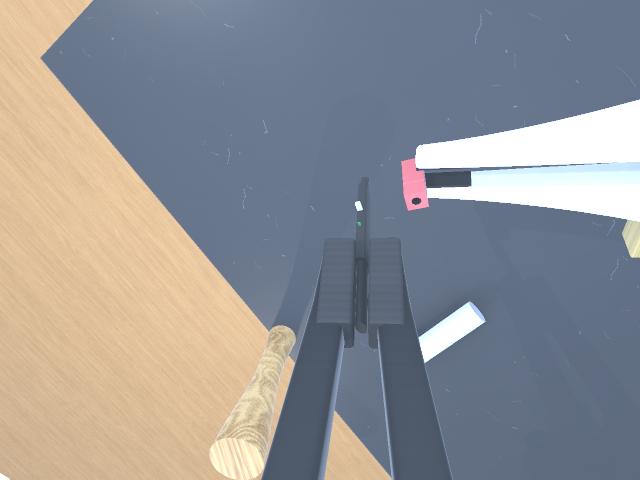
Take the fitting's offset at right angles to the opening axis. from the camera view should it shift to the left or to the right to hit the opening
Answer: to the right

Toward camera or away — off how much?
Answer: 22 mm toward the camera.

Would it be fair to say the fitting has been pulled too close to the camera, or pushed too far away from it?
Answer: pulled

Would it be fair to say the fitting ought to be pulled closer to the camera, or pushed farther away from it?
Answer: pushed
